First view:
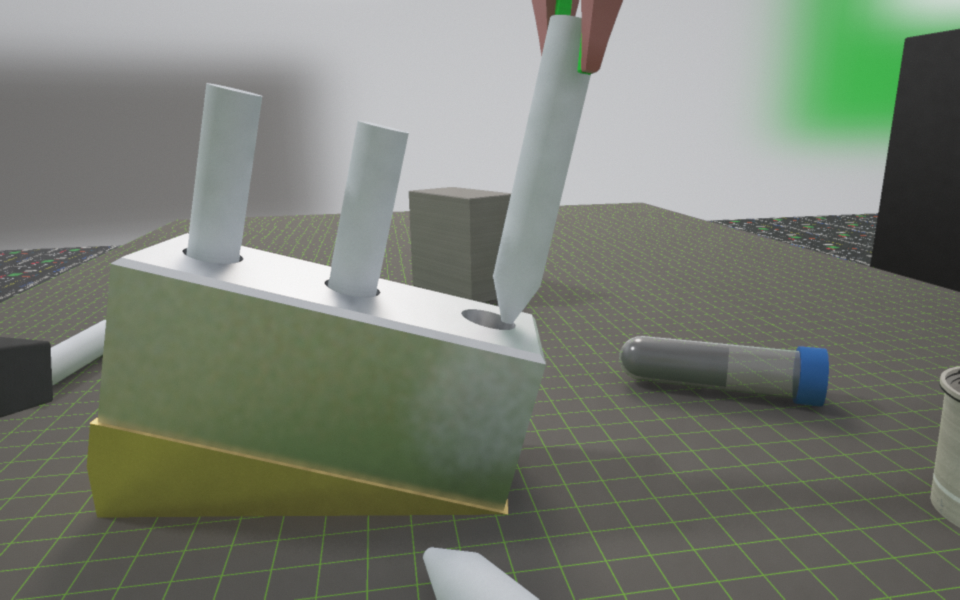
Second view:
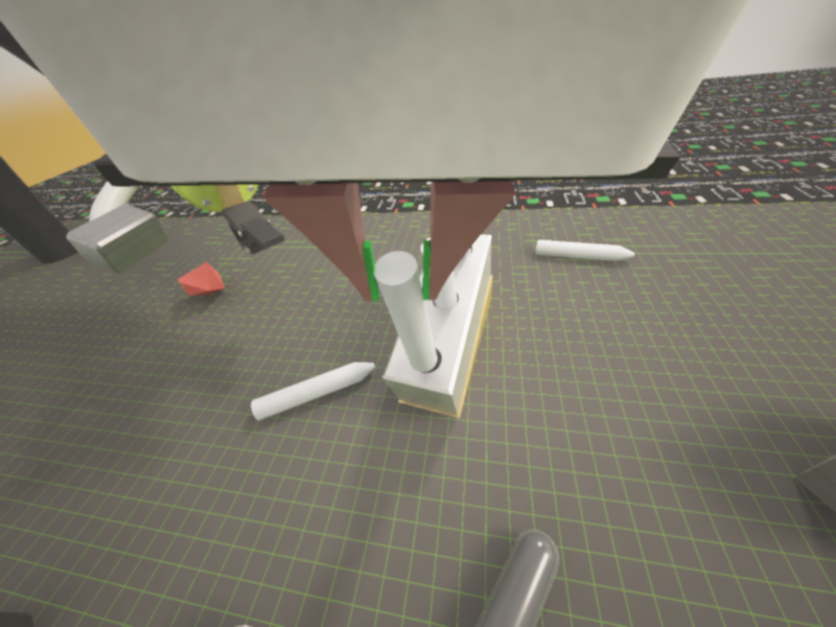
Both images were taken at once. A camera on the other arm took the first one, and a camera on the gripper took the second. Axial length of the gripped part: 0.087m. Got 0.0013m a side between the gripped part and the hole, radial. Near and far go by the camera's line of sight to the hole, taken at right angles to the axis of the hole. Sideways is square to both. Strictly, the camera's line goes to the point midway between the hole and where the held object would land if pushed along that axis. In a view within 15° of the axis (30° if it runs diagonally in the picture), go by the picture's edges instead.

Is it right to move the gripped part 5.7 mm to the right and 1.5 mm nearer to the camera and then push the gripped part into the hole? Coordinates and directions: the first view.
Not yet. That move goes the wrong way. Tilt the gripped part's back end 2° nearer to the camera, pivoting on its tip. Move the gripped part 5.7 mm to the left and 1.5 mm nearer to the camera. Then slide it straight in.
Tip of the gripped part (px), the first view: (507, 321)
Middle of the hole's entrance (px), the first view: (488, 319)
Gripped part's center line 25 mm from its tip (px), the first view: (525, 242)
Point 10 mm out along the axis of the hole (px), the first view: (496, 288)
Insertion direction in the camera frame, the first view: [-0.23, 0.94, 0.26]
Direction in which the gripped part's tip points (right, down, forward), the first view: [-0.21, 0.95, 0.23]
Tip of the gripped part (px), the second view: (426, 368)
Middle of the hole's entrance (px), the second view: (427, 359)
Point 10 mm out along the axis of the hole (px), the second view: (424, 351)
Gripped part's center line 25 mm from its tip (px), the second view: (420, 349)
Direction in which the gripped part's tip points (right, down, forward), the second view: [0.14, 0.53, 0.84]
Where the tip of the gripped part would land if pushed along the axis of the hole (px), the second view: (426, 368)
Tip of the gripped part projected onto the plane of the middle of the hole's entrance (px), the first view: (507, 322)
